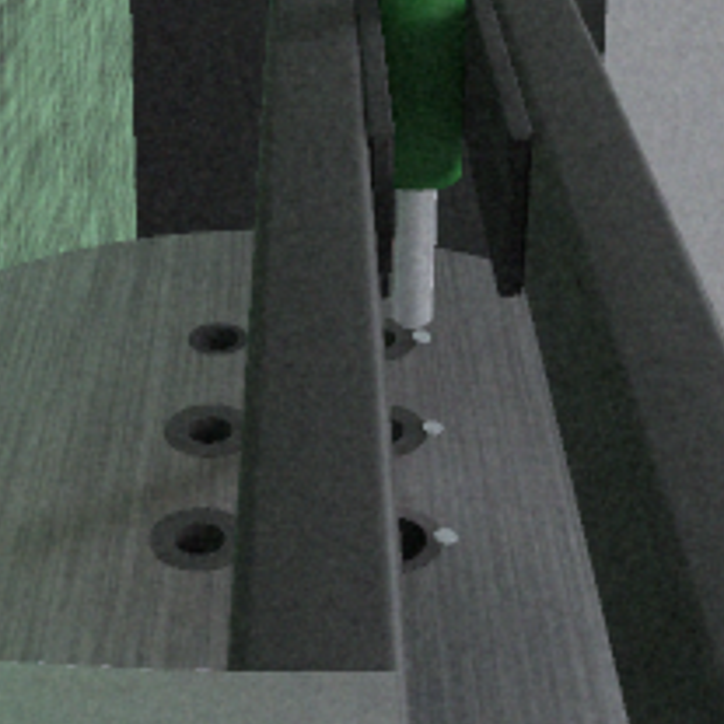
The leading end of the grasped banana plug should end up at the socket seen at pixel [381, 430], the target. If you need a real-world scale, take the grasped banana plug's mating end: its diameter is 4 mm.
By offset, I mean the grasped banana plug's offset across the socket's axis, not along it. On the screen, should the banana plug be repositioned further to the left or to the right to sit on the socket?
It should be repositioned further to the left.
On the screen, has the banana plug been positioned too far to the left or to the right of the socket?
It has been positioned too far to the right.
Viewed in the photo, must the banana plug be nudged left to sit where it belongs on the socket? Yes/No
Yes
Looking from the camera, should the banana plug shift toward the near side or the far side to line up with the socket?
Near side
